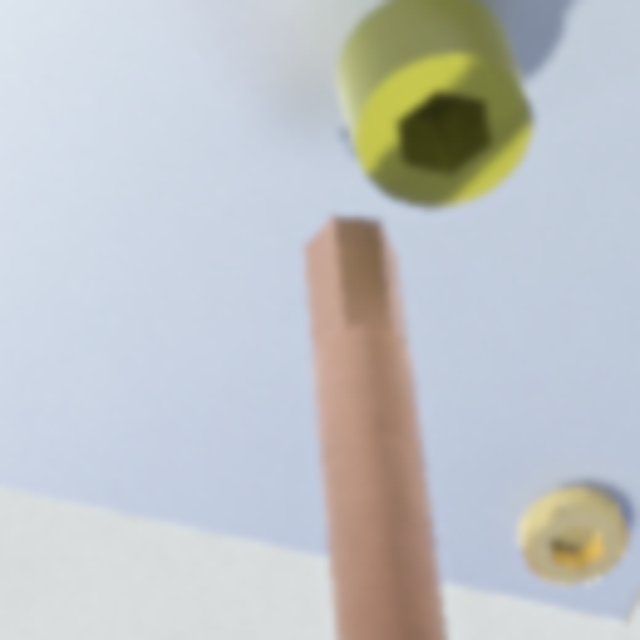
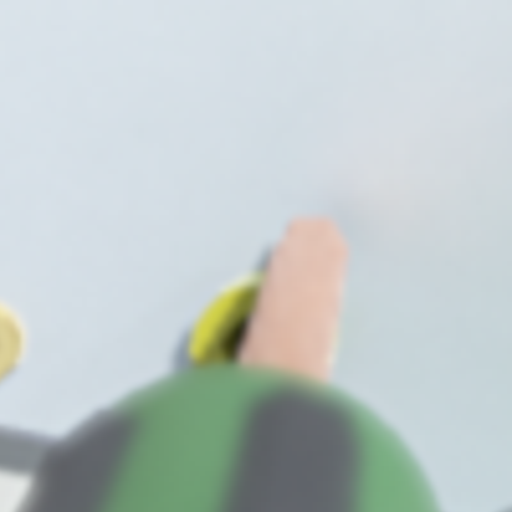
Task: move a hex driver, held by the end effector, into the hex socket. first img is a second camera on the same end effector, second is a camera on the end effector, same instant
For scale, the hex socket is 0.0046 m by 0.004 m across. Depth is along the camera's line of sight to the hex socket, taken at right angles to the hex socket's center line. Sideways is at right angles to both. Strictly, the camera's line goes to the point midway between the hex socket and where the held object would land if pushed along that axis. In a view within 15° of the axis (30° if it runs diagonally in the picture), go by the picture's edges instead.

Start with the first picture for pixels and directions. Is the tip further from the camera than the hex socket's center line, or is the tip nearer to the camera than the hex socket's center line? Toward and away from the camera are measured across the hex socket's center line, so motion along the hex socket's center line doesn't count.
Further
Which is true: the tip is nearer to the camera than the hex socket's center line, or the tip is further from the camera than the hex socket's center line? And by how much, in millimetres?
4.3 mm further
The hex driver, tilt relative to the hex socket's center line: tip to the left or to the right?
Right
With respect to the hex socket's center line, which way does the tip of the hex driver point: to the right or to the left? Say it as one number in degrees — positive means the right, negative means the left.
+4
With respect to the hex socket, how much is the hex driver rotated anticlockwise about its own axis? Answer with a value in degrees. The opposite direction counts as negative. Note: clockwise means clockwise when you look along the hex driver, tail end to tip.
+12
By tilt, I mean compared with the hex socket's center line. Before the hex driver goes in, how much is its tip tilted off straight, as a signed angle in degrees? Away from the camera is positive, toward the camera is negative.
+3°
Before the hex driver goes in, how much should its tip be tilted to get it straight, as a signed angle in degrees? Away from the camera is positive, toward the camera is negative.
-3°
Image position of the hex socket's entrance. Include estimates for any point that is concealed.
[444, 132]
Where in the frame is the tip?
[349, 248]
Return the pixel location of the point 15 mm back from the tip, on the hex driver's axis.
[369, 429]
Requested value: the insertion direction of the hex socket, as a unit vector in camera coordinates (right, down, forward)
[0.04, -0.62, 0.79]
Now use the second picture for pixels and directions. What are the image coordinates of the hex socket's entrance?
[258, 350]
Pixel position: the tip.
[312, 247]
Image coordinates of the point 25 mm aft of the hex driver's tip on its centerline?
[296, 315]
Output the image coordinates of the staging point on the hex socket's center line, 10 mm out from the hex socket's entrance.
[234, 376]
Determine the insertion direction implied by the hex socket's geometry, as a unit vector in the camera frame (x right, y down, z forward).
[0.00, -0.09, 1.00]
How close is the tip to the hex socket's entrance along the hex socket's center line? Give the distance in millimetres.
0.3 mm
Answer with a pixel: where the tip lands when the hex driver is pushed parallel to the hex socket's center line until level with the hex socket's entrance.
[312, 247]
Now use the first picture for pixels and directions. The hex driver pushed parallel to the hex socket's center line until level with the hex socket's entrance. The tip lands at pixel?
[349, 245]
